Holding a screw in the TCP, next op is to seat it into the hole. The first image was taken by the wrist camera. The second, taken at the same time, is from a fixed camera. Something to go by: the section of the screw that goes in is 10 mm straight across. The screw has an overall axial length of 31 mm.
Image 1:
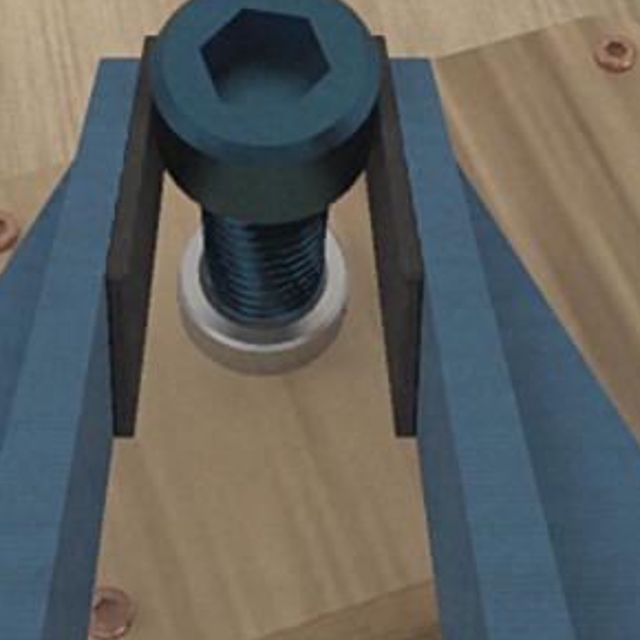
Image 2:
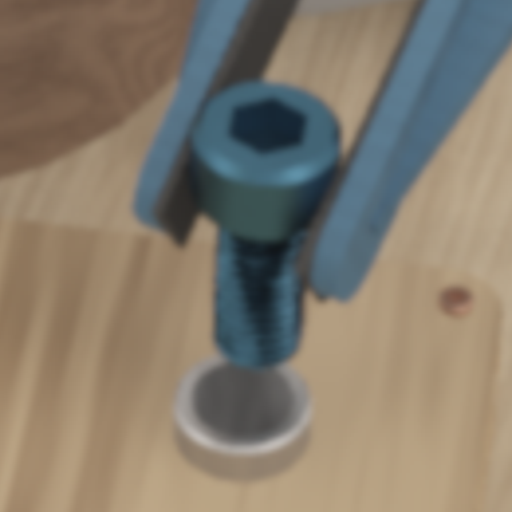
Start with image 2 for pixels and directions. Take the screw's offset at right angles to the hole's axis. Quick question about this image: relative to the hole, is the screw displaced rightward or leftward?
It's displaced rightward.
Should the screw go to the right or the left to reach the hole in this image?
The left
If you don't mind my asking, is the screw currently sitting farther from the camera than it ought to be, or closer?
farther
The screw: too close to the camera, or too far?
Too far
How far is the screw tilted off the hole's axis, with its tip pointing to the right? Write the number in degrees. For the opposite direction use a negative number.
-1.3
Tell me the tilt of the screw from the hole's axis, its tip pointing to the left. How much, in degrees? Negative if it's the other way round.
1.3
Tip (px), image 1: (264, 271)
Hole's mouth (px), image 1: (263, 270)
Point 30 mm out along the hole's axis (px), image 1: (268, 70)
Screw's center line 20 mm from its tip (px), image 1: (264, 145)
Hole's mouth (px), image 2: (242, 398)
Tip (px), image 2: (257, 339)
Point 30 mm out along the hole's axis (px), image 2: (245, 199)
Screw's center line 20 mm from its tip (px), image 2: (264, 204)
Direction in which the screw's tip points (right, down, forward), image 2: [-0.05, 0.69, 0.73]
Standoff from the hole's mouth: 6 mm
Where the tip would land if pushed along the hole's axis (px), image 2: (256, 378)
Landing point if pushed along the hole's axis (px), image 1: (263, 305)
